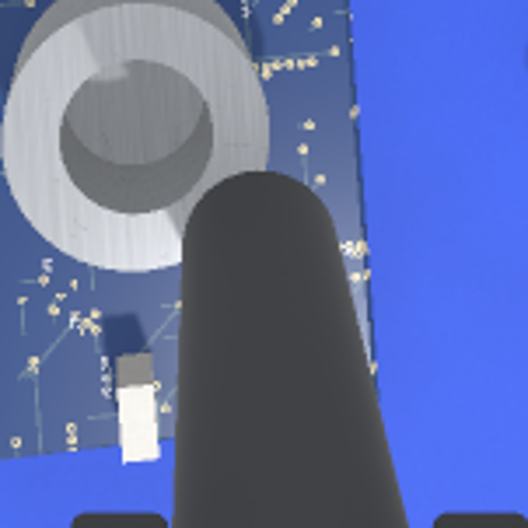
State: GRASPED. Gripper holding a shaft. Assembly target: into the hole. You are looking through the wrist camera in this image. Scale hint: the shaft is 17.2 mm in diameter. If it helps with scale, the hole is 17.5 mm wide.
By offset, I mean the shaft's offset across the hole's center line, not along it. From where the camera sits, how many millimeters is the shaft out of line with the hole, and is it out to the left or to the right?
11 mm, to the right

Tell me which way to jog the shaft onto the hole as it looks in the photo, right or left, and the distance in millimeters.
Left, 11 millimeters

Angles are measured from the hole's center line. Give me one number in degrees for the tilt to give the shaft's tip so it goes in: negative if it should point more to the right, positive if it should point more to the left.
+4°

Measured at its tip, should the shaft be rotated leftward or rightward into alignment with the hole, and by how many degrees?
Leftward, 4°

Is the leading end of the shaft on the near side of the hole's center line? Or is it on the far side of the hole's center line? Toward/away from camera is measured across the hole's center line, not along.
Far side

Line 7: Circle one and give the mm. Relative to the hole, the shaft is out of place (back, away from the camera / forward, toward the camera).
Back, away from the camera, 13 mm
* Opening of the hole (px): [136, 137]
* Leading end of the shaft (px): [260, 248]
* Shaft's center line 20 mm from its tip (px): [269, 343]
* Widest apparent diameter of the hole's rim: 156 px
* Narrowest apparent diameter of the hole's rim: 151 px
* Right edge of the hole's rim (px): [212, 121]
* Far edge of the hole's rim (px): [150, 212]
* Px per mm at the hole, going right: 8.9
